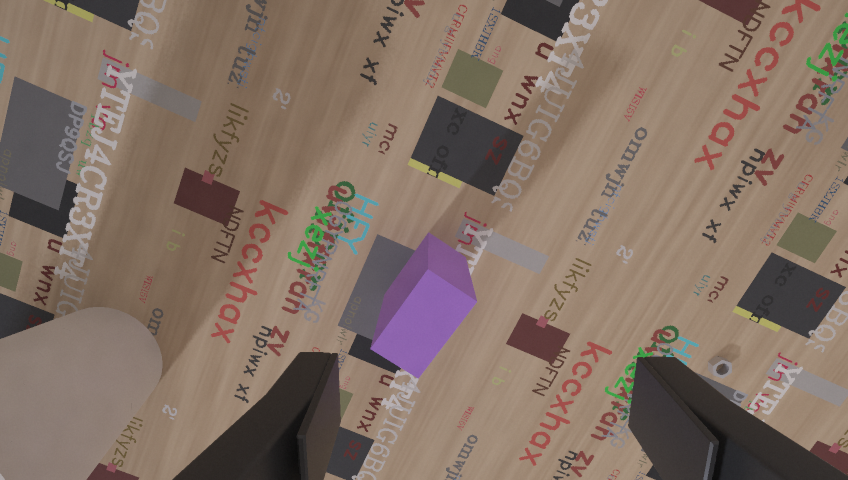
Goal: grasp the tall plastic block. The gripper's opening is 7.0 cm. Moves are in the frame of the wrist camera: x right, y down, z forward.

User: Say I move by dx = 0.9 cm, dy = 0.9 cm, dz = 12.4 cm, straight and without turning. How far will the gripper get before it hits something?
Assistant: About 7.3 cm

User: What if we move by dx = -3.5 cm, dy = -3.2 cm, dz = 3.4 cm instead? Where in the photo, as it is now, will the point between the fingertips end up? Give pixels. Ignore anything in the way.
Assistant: [358, 253]
